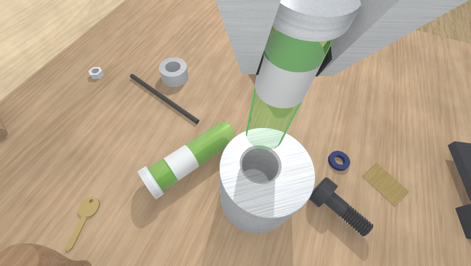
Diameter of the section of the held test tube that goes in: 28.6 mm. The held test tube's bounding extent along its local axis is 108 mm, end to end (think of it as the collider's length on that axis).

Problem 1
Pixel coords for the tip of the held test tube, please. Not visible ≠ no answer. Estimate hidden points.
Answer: (264, 133)
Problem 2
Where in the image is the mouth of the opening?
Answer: (260, 163)
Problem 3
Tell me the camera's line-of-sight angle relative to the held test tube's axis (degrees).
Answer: 30.9°
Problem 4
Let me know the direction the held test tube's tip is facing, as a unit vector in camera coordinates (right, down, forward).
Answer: [-0.04, 0.50, 0.87]
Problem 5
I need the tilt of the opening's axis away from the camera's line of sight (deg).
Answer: 25.2°
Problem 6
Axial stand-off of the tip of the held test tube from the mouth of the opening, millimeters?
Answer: 23.4 mm
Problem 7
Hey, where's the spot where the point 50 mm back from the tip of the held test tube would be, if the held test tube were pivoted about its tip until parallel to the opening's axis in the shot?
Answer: (277, 88)
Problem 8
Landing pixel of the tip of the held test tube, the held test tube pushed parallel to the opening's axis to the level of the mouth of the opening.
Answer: (260, 147)
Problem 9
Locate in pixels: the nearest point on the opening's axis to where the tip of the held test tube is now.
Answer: (265, 150)
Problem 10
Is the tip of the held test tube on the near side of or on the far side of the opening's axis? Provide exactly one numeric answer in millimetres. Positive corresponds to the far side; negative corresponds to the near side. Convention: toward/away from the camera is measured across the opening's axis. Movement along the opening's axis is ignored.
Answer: 13.9
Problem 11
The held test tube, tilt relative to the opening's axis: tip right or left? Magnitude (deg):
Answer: left, 1.4°
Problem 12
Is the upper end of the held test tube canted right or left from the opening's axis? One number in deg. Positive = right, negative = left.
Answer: 1.4
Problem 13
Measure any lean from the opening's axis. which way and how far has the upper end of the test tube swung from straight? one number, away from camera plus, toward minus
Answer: -1.7°
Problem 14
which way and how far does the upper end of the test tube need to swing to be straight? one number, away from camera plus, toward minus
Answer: +1.7°
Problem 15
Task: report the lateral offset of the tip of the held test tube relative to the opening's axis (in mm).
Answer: 14.6 mm
